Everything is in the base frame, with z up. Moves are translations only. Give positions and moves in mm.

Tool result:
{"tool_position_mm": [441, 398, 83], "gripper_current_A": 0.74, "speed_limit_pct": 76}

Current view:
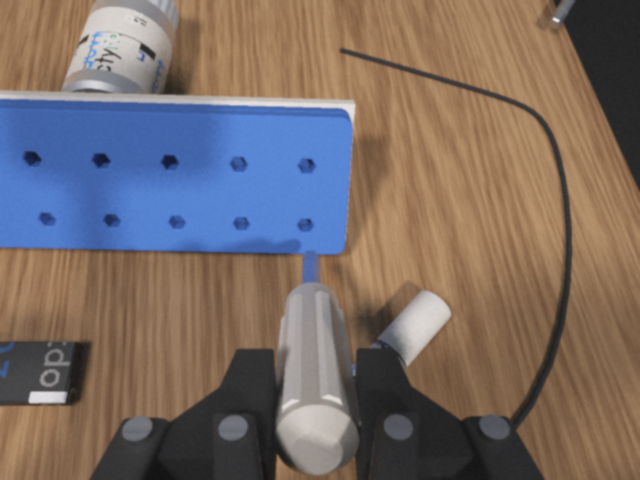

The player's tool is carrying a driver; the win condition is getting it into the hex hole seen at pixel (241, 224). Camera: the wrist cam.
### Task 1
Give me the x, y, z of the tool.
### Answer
[441, 398, 83]
